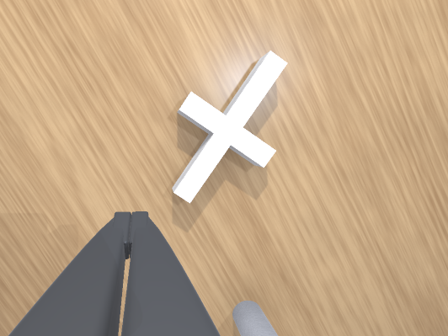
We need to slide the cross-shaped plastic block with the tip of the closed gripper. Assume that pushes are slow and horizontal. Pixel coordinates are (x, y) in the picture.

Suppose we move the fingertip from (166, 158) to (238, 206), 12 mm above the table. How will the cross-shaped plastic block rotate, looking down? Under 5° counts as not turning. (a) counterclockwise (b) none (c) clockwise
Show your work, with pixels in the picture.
In the picture, it goes mostly right.
The center of mass is at (224, 130).
The push's line passes below the center of mass.
Pushing right, below the center of mass, turns it counterclockwise.
Answer: a
